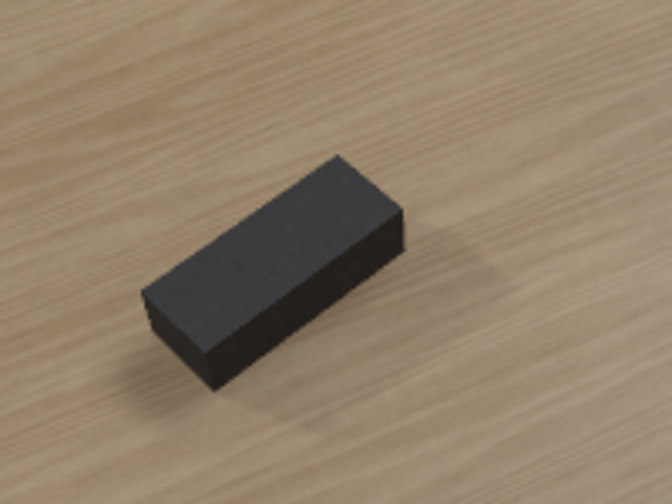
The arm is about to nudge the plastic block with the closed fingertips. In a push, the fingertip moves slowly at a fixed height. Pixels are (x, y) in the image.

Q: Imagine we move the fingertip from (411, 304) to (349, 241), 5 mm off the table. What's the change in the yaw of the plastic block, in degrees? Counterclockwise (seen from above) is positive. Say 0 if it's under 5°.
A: 31
